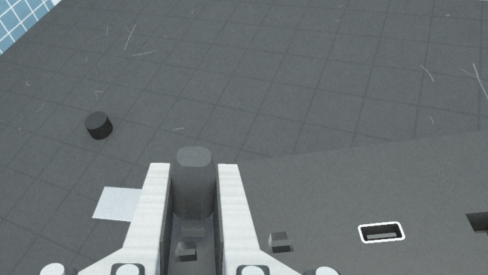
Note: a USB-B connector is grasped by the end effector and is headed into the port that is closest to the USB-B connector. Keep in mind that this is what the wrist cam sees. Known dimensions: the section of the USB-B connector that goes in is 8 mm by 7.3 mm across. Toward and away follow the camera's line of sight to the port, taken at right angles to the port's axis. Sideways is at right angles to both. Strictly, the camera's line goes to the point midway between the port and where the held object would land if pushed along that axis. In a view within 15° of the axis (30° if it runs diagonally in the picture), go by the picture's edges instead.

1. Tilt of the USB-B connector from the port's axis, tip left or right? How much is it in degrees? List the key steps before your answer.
Tip at x=193, y=227
30 mm back along its center line: x=193, y=169
If it were straight, that would be at x=170, y=181
The difference has a component of 26.0 px right
At about 3.37 px/mm, that's 26.0 / 3.37 = 7.7 mm
Its top leans asin(7.7 / 30) = 15° that way, so its tip points left
Final answer: left, 15 degrees

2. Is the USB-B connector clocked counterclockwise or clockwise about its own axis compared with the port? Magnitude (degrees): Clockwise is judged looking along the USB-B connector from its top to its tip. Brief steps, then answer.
Across its tip, its midline runs from x=181, y=227 to x=204, y=227
Matched to the port, that would run from x=181, y=227 to x=204, y=227
So it's rolled about 0°
Final answer: 0 degrees

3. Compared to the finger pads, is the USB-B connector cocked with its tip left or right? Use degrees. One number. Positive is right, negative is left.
0

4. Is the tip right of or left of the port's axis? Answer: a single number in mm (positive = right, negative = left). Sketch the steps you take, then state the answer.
Tip at x=193, y=227, port at x=186, y=251
Gap along the axis ≈ 13.3 mm
Pushed straight in, it lands at x=201, y=243
Its miss has a component of 16.8 px right
Scale that way ≈ 2.73 px/mm
Offset = 16.8 / 2.73 = 6.2 mm
Final answer: 6.2

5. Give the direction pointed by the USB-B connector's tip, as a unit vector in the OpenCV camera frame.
[-0.02, 0.78, 0.63]

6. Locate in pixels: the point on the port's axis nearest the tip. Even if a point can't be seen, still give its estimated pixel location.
x=177, y=235
